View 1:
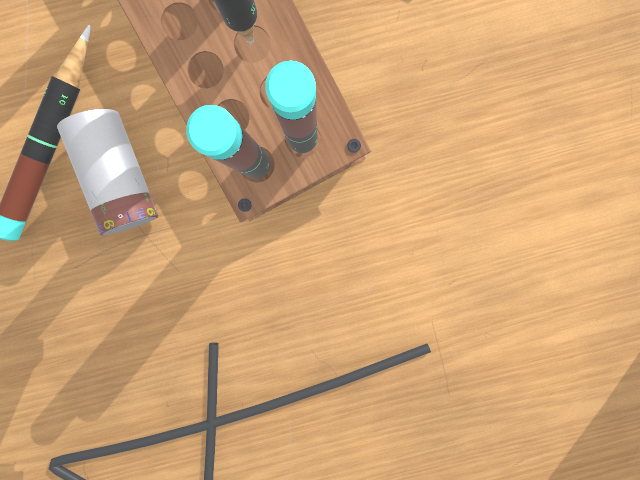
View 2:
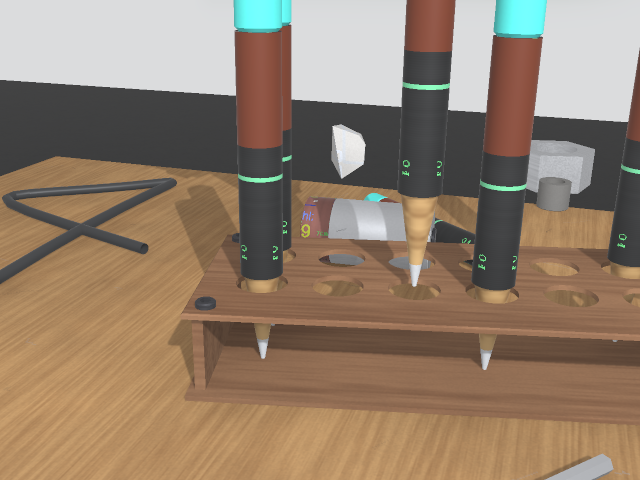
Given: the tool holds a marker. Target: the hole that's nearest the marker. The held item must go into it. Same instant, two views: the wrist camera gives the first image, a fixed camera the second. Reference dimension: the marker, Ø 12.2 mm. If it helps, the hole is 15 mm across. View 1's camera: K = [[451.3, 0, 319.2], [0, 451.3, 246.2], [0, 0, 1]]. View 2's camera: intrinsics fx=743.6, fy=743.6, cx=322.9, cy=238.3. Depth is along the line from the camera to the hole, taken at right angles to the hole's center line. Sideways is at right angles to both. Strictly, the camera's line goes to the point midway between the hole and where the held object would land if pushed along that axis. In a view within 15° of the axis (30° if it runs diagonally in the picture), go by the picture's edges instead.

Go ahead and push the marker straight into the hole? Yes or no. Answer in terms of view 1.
Yes. It's lined up and straight, so guide it straight in.
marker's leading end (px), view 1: (251, 43)
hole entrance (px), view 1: (252, 43)
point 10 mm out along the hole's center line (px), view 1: (248, 34)
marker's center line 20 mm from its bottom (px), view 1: (243, 22)
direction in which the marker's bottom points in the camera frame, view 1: [0.00, -0.08, 1.00]
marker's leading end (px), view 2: (414, 285)
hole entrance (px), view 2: (414, 288)
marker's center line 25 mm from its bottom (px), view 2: (419, 201)
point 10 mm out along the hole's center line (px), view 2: (416, 256)
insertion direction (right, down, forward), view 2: [-0.01, 0.94, 0.34]
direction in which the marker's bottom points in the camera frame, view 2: [-0.01, 0.94, 0.34]
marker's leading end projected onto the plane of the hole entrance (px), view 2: (413, 288)
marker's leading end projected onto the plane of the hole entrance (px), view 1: (252, 44)
